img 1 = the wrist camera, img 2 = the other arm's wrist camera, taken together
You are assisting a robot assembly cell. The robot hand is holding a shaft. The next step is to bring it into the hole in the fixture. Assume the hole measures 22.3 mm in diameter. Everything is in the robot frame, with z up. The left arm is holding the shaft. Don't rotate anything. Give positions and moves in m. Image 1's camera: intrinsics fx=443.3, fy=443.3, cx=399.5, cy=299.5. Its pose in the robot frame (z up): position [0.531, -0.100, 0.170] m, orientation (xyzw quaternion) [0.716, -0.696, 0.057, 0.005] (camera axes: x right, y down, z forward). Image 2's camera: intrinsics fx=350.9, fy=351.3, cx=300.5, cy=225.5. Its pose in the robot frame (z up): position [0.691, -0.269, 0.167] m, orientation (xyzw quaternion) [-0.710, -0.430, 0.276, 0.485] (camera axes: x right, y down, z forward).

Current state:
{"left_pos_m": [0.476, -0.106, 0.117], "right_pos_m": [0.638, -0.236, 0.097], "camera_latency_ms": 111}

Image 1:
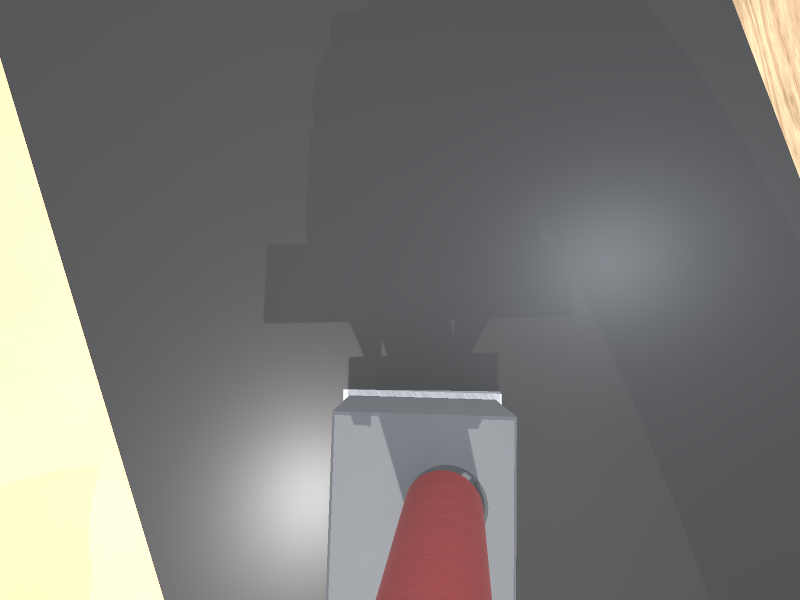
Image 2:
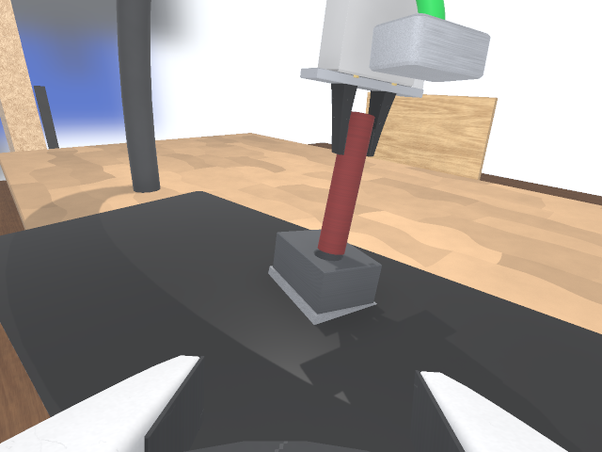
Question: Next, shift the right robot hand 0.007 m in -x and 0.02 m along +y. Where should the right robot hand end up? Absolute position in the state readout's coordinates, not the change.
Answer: [0.631, -0.216, 0.097]
